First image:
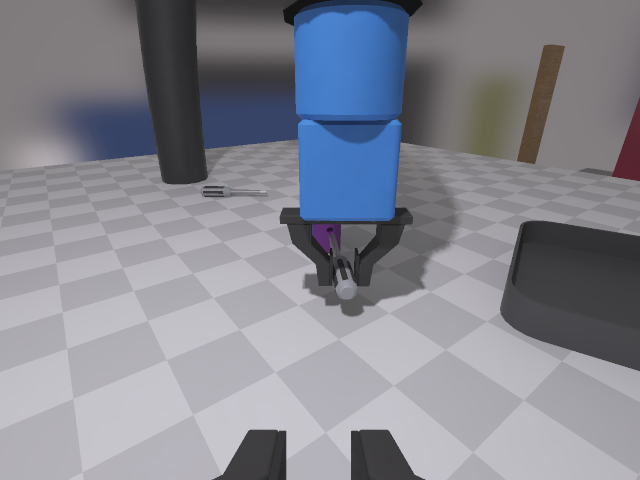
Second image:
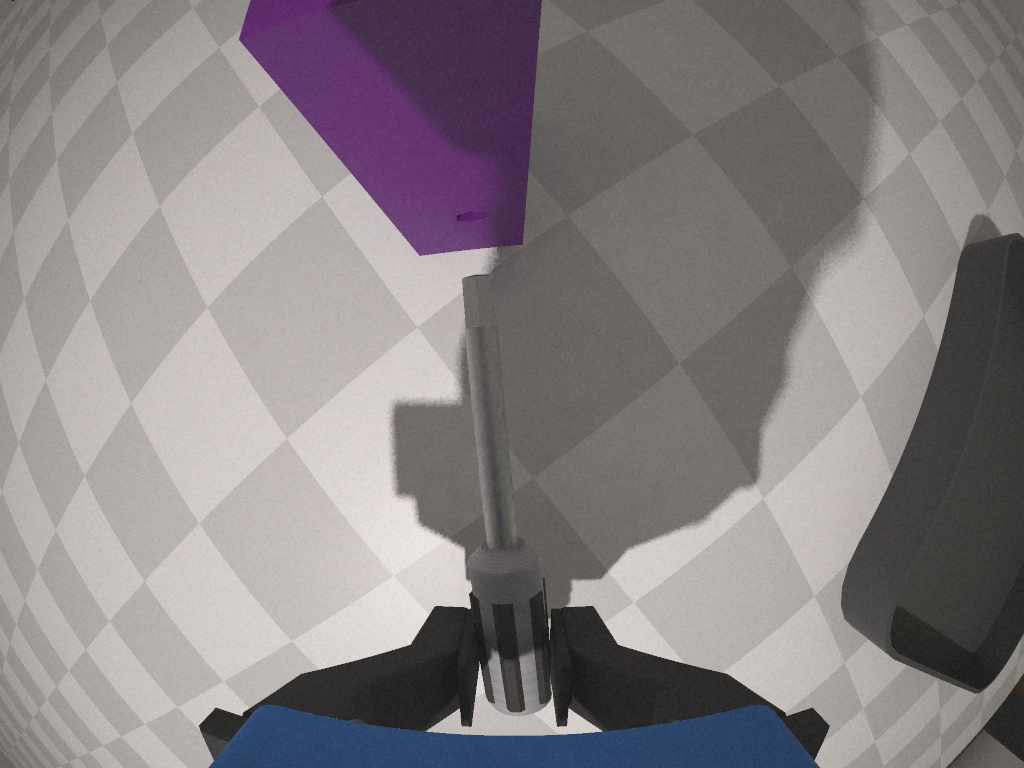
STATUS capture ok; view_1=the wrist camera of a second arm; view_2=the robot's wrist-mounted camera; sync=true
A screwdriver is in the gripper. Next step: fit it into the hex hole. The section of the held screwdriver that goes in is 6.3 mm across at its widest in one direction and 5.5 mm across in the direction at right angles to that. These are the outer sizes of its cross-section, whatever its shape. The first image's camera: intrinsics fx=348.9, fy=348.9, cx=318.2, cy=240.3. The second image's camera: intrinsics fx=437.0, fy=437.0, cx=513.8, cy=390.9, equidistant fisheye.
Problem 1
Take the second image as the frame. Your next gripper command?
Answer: It's lined up and straight, so slide it straight in.
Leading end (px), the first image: [331, 235]
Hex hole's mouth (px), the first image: [329, 230]
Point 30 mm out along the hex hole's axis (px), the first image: [333, 243]
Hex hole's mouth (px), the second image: [471, 217]
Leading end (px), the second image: [476, 277]
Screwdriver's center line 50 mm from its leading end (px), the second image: [501, 530]
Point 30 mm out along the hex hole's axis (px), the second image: [484, 367]
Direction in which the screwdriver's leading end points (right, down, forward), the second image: [-0.09, -0.99, -0.05]
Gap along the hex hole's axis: 12.5 mm
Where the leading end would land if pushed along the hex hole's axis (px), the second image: [471, 217]
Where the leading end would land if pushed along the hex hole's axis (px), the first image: [329, 230]
